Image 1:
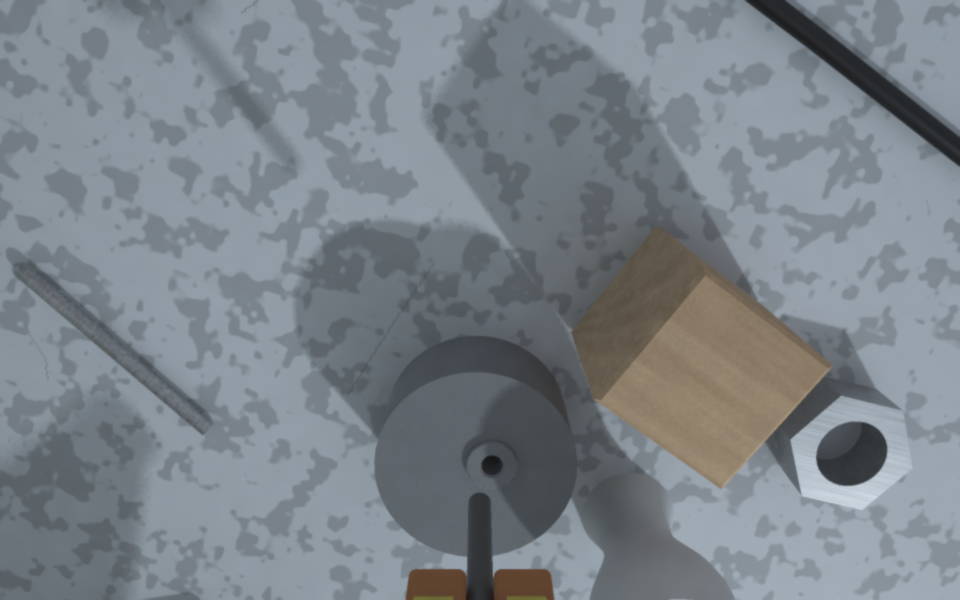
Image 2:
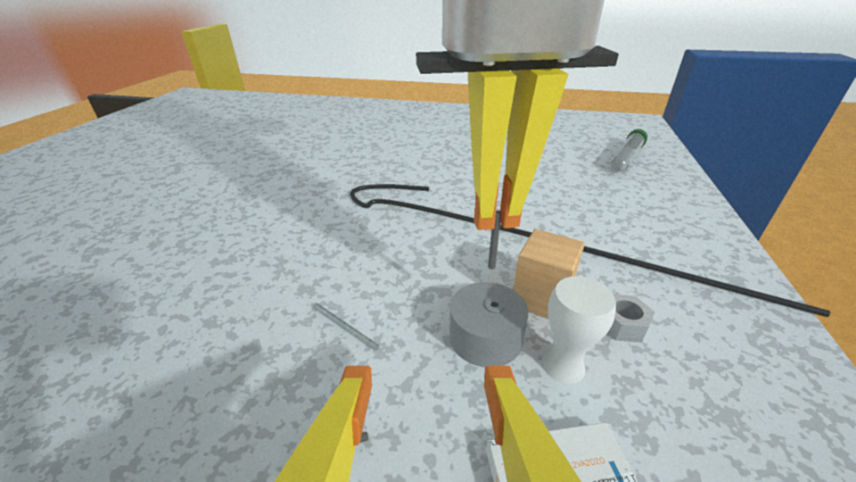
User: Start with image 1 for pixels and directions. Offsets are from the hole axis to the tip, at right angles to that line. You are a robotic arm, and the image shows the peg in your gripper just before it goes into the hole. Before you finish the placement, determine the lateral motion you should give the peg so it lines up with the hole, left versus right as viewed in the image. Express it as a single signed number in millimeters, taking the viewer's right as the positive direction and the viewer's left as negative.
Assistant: +3.2 mm

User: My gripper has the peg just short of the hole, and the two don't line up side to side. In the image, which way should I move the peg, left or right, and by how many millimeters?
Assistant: Right, 3.2 mm

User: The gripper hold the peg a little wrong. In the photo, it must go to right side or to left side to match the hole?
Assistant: Right side

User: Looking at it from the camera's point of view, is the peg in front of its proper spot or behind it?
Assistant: front

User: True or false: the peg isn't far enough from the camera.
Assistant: True
